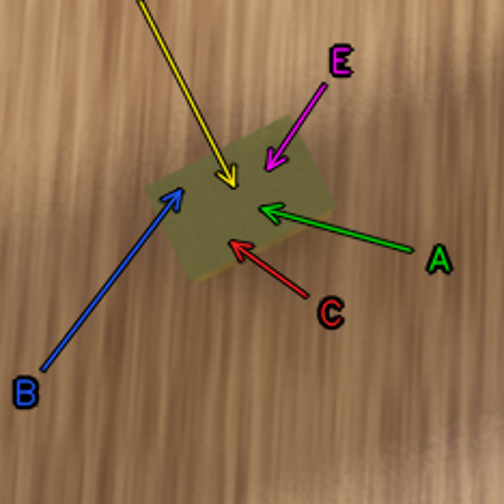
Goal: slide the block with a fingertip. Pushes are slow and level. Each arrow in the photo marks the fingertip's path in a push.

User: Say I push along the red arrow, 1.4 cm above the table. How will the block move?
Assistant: It slides, and turns clockwise by about 30° (seen from above).
